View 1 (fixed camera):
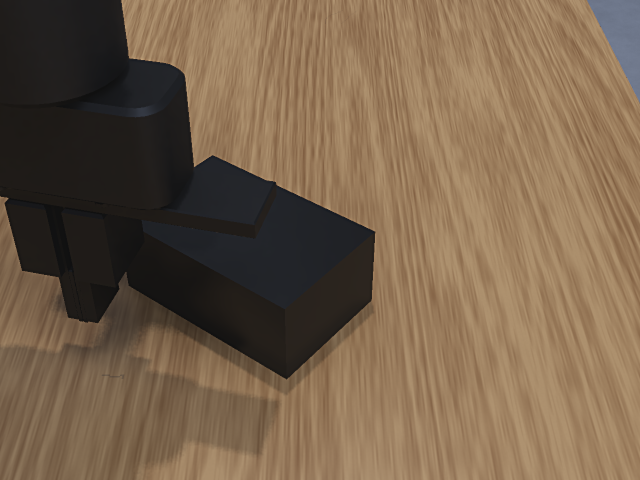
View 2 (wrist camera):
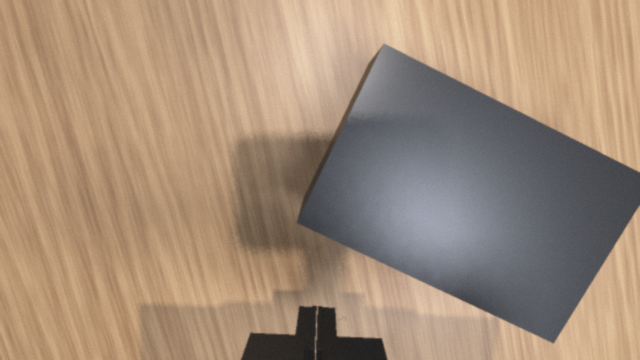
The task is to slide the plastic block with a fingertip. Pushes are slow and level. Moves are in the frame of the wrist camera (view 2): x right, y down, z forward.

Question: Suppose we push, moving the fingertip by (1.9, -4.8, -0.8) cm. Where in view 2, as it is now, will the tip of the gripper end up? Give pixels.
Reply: (380, 177)

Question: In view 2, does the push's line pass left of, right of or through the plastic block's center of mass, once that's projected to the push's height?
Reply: Left of it

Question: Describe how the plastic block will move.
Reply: It slides, and turns clockwise by about 30° (seen from above).
